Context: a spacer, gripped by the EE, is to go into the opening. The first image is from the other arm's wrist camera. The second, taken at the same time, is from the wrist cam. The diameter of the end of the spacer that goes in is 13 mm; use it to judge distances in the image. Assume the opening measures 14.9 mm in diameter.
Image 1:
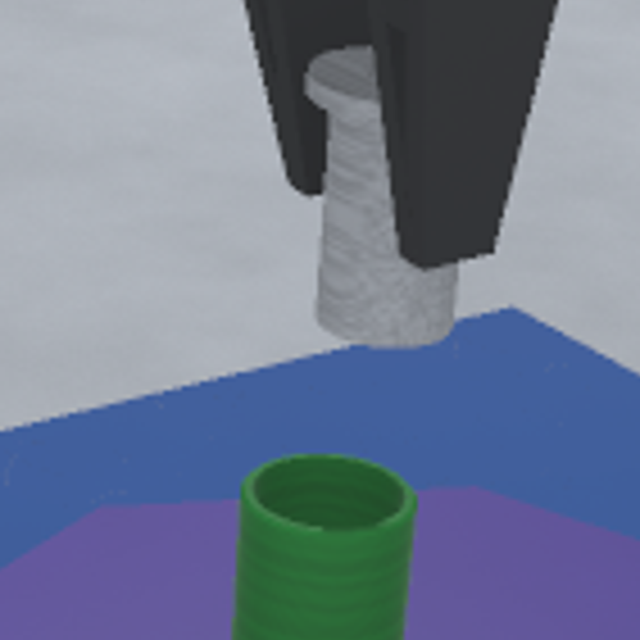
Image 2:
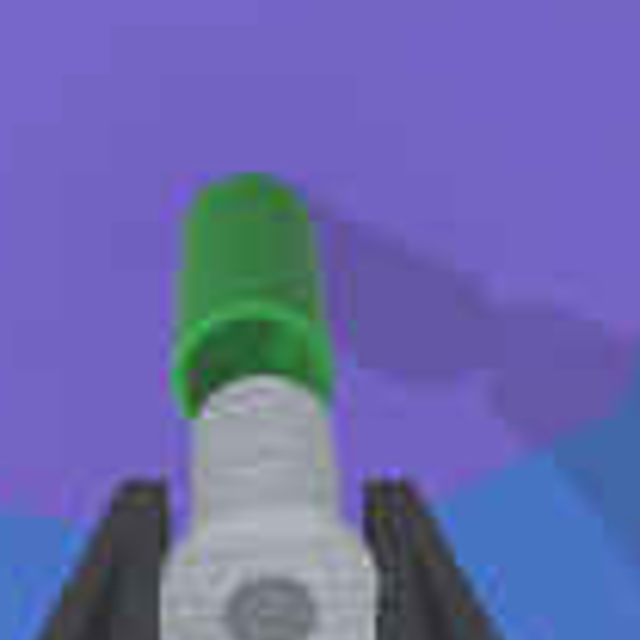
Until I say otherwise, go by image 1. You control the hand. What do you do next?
Move the spacer 0.4 cm left and 0.2 cm toward the camera. Then push it straight in.
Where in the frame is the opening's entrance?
[328, 491]
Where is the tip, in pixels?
[384, 319]
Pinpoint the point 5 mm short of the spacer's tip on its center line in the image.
[388, 270]
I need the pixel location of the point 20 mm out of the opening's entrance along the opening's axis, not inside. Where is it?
[343, 302]
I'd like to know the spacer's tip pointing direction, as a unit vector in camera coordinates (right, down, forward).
[-0.06, 0.89, 0.46]
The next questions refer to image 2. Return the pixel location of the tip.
[262, 439]
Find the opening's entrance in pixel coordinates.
[253, 381]
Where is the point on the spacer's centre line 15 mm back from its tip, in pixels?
[267, 541]
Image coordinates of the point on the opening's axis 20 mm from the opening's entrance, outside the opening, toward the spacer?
[258, 495]
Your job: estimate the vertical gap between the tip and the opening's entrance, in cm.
1.8
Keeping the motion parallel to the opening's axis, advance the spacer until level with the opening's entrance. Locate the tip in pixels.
[258, 344]
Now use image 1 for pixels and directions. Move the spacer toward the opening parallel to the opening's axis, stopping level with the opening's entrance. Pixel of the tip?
[369, 486]
